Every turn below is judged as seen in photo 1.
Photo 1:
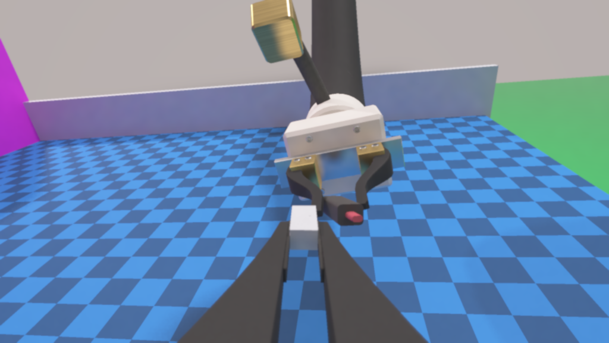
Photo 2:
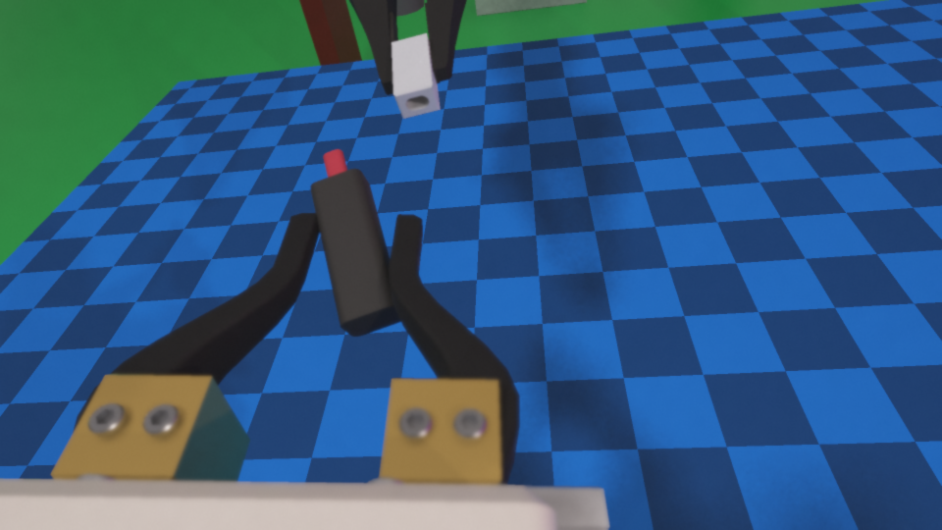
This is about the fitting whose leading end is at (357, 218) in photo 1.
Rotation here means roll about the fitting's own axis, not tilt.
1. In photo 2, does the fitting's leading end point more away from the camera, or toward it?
away
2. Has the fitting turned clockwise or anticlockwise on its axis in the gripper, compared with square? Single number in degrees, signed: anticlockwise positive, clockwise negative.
-10
